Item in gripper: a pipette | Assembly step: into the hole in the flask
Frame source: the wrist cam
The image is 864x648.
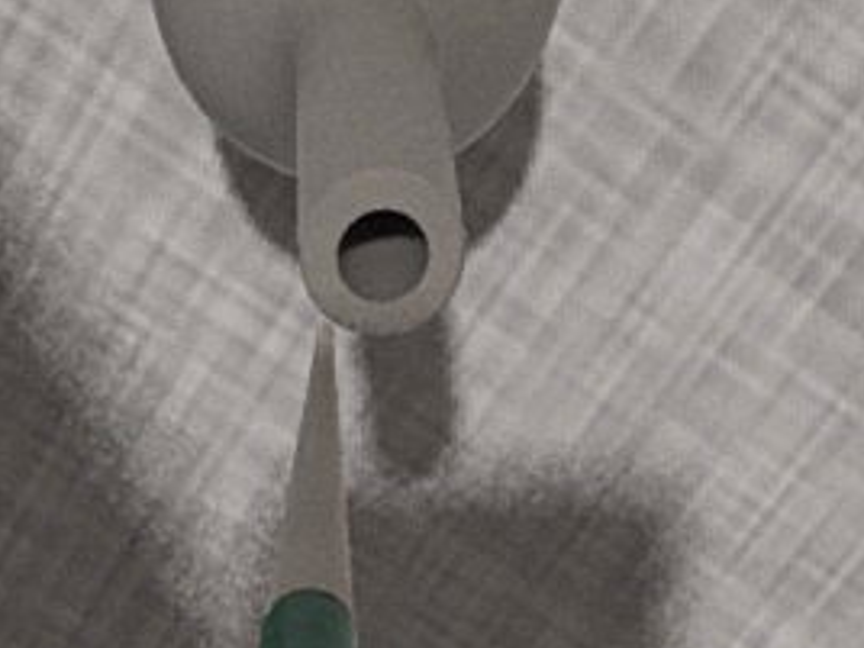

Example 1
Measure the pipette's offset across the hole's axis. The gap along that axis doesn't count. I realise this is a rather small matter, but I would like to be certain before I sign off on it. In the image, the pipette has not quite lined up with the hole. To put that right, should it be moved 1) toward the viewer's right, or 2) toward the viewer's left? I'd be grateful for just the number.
1
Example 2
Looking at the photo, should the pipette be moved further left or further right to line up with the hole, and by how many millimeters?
Further right, 5.3 mm
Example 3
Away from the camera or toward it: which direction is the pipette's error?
Away from the camera.
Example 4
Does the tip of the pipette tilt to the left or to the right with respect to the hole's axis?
right
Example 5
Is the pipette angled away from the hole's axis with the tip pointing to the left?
no
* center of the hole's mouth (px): (382, 256)
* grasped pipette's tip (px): (325, 327)
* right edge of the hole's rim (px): (429, 251)
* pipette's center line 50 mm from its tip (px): (309, 617)
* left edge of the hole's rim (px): (336, 260)
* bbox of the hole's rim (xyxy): [336, 208, 429, 302]
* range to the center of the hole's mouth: 21.5 cm
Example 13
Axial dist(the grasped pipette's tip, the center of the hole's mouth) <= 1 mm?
yes
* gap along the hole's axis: 0.2 mm
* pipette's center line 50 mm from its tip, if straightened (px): (336, 614)
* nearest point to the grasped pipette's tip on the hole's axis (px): (382, 257)
